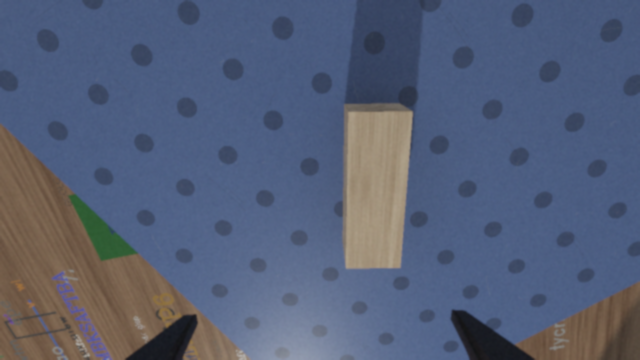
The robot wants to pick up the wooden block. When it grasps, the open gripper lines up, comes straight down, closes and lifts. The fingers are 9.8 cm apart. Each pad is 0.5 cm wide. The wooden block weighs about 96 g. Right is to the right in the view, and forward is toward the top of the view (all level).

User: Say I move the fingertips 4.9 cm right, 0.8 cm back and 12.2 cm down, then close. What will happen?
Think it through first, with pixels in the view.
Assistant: Open fingertips: [322, 207] and [456, 204]
Their height above the table: 1.8 cm
Way in: clear.
The fingers overlap it by 1.9 cm from their tips.
Width at the pads: 3.9 cm
Once gripped, the pads press on it about 5° from head-on.
Weight: about 96 g
Center of mass: [372, 186], 1.5 cm horizontally from the middle of where it's gripped
The pads can hold that.
Answer: It's held firmly, and lifts cleanly.
